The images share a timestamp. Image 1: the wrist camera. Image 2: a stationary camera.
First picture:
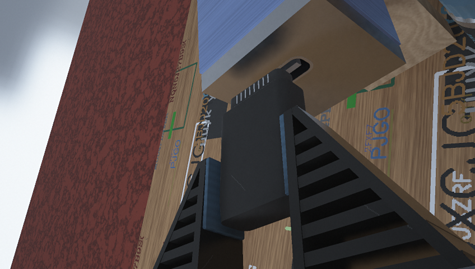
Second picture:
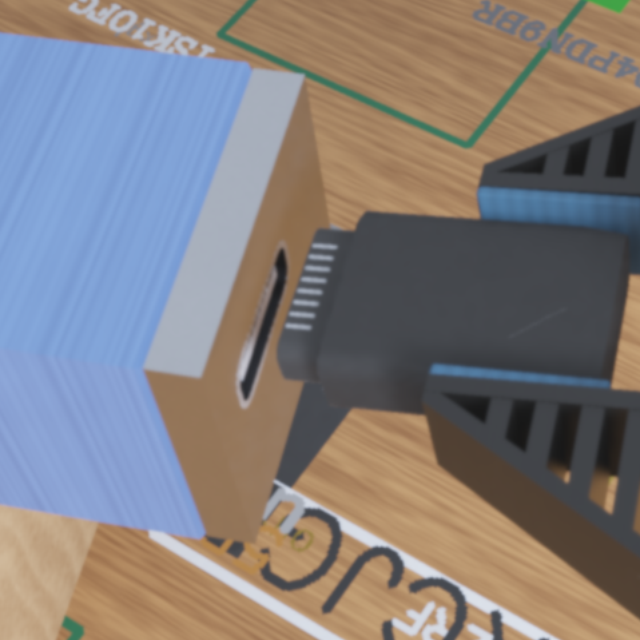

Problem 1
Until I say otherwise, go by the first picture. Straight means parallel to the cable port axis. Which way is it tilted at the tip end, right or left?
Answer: right
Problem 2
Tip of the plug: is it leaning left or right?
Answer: Right.
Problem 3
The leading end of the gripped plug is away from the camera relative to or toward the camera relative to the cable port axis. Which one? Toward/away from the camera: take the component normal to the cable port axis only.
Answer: Toward
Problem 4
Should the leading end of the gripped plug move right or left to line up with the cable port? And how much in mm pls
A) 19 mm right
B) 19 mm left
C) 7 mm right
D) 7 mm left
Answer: C
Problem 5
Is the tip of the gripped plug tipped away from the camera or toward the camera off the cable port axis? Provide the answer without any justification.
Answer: Away
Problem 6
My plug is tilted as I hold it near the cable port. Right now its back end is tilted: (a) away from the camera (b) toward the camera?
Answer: b
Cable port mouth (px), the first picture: (279, 80)
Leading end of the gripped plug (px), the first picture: (260, 89)
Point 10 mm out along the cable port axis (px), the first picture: (282, 103)
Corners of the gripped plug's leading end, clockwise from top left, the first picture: (227, 100), (278, 65), (295, 77), (244, 110)
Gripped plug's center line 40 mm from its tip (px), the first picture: (265, 201)
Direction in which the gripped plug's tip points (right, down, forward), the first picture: [0.00, -0.83, 0.56]
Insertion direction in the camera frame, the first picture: [-0.07, -0.86, 0.50]
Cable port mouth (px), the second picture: (264, 323)
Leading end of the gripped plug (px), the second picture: (302, 302)
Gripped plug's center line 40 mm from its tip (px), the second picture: (586, 327)
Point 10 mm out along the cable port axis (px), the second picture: (330, 332)
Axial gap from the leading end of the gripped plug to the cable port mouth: 7 mm
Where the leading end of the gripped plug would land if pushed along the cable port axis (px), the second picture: (252, 295)
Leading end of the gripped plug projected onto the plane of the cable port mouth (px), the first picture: (258, 72)
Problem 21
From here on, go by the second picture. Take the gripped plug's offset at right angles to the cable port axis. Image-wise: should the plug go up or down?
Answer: Down
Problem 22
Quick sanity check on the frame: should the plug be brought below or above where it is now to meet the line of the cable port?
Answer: Below
